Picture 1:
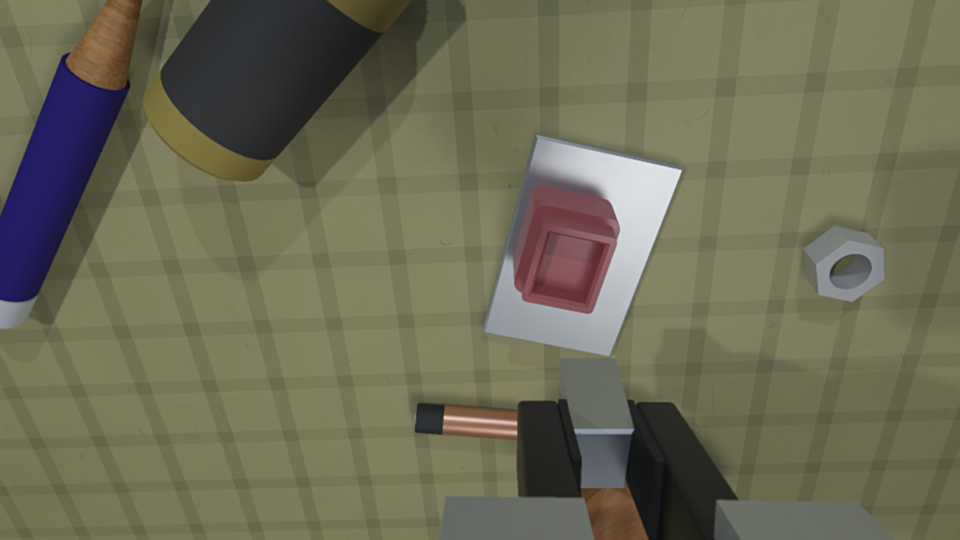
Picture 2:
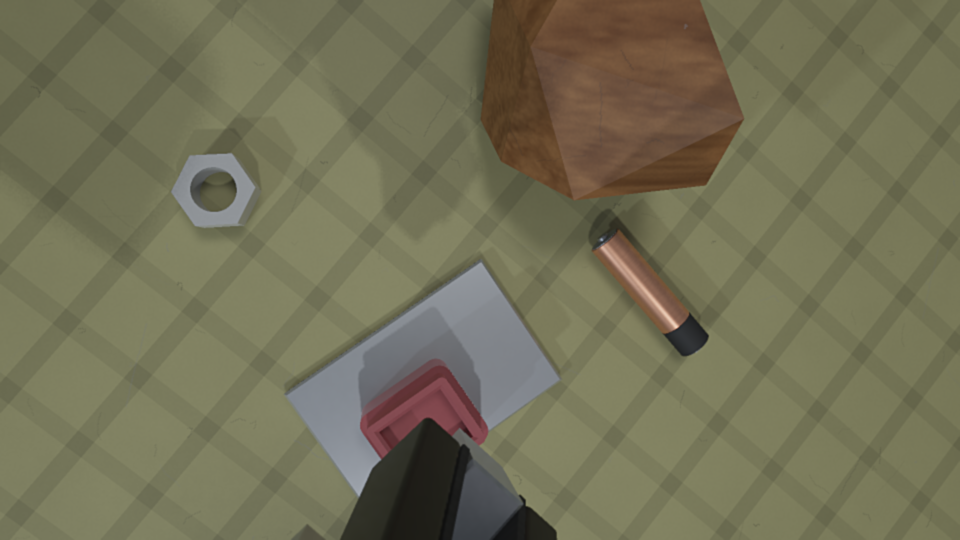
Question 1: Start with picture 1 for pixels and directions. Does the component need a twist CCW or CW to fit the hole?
It needs a 13° twist CW.
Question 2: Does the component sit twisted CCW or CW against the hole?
It sits twisted 13° CCW.
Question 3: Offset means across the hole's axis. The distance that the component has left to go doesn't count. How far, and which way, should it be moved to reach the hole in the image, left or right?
1.0 mm right
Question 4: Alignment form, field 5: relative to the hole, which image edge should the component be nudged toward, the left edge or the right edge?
Right edge
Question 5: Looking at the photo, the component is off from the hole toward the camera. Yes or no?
No
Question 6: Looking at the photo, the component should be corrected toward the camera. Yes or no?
Yes
